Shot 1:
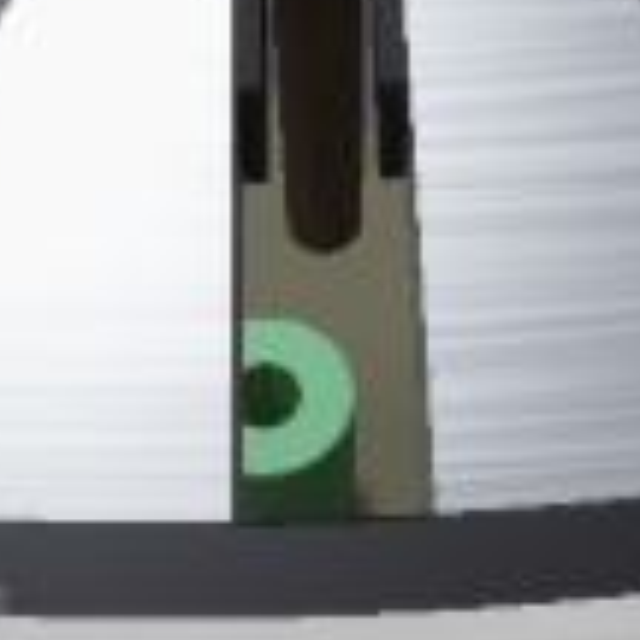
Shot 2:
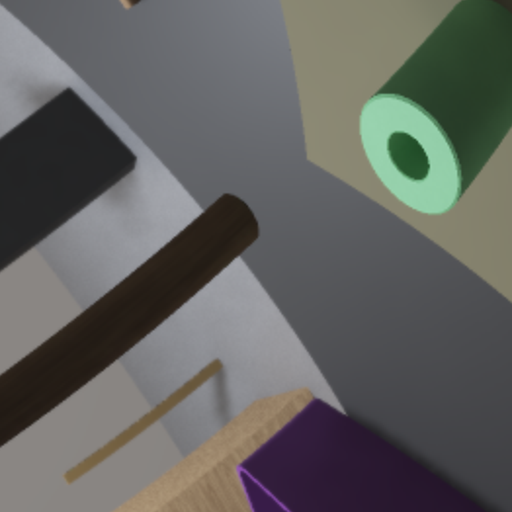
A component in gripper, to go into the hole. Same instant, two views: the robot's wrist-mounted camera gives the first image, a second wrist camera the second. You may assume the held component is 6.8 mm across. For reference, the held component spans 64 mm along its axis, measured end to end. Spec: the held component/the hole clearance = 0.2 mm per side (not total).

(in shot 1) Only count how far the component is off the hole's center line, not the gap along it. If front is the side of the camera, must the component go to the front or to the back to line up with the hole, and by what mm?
To the front, 7 mm.
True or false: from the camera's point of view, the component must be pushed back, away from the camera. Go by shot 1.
False
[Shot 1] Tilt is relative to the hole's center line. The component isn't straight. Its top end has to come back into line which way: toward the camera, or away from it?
away
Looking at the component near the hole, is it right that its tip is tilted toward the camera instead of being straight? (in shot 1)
No
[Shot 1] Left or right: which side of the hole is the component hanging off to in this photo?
right
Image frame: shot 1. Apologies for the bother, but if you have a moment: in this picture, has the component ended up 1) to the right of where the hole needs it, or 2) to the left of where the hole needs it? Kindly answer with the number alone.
1
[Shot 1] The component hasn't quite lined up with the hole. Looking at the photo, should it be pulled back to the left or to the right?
It should be pulled back to the left.
